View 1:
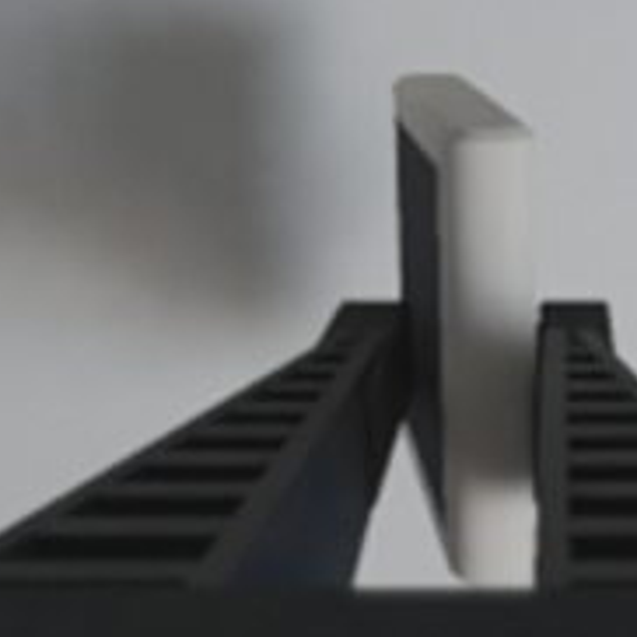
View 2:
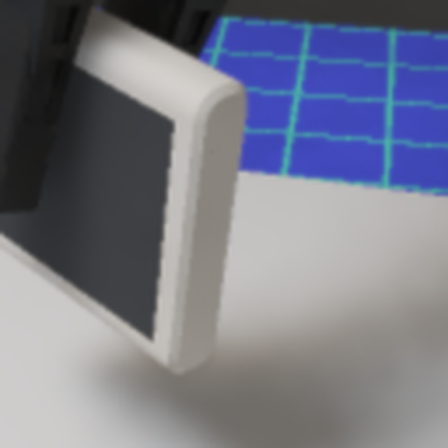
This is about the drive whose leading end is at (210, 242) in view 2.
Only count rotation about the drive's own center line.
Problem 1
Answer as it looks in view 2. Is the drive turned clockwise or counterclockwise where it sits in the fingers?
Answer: counterclockwise
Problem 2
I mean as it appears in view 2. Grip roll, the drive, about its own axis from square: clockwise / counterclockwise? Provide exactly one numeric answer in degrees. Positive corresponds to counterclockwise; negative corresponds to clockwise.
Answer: 14
